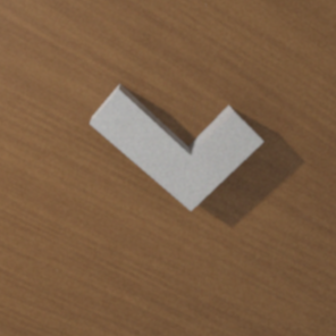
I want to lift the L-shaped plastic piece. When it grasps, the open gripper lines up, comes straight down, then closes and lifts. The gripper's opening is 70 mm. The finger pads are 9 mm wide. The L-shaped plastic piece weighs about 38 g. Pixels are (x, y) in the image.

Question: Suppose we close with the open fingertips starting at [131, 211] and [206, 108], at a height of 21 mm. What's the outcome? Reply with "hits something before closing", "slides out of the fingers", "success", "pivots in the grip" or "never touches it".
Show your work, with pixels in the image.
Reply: Way in: clear.
Between the pads: nothing. They close 5 mm short of it.
Answer: never touches it
